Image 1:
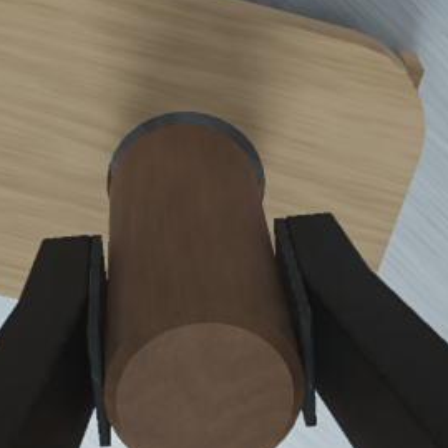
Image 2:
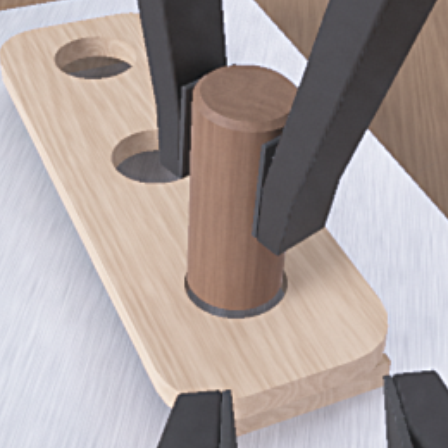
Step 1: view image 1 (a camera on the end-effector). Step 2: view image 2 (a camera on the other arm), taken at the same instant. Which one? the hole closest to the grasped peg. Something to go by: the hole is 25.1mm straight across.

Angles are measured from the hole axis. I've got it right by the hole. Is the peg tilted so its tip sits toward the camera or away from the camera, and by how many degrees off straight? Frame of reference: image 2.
Tip away from the camera, 3°
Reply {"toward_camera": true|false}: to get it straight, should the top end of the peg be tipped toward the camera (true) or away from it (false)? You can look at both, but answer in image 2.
{"toward_camera": false}
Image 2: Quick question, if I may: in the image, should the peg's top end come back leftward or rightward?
It should come back 3° leftward.
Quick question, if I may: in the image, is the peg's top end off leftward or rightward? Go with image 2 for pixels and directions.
It is off 3° rightward.
